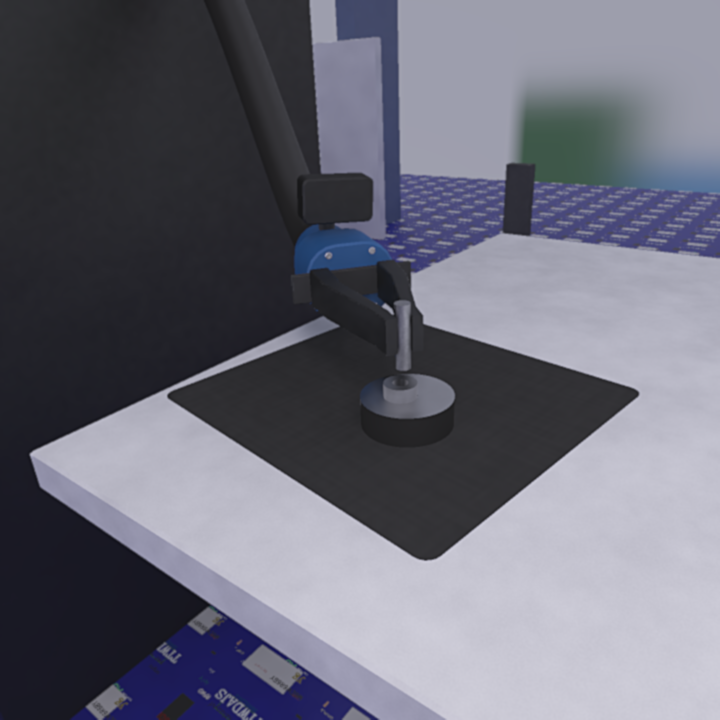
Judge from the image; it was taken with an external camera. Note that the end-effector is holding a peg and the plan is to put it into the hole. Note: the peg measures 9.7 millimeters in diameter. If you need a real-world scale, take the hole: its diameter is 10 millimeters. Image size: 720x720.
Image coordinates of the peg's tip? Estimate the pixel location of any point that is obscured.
[403, 367]
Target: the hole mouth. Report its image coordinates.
[400, 382]
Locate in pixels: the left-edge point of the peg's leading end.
[395, 367]
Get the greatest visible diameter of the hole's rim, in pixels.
16
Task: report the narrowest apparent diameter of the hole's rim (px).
7
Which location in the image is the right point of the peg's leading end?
[411, 367]
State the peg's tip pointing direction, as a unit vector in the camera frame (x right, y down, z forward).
[0.04, 0.91, 0.42]
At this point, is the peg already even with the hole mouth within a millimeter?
No
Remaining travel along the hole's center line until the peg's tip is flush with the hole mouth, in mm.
9.6 mm
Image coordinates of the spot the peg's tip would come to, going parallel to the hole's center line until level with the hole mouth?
[403, 381]
